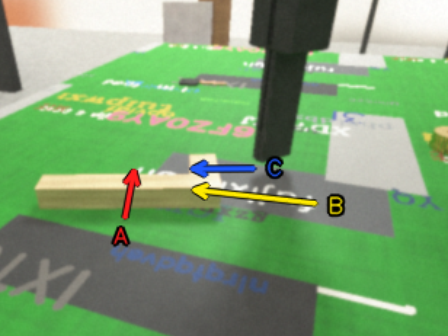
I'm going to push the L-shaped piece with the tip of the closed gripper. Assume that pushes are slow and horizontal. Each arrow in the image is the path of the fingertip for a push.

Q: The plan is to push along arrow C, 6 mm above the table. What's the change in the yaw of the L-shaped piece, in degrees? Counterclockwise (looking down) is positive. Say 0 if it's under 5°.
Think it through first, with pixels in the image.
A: The push goes from [253, 168] to [193, 168].
In the image, it goes mostly left.
The center of mass is at [146, 187].
The push's line passes above the center of mass.
Pushing left, above the center of mass, turns it counterclockwise.
Answer: 13
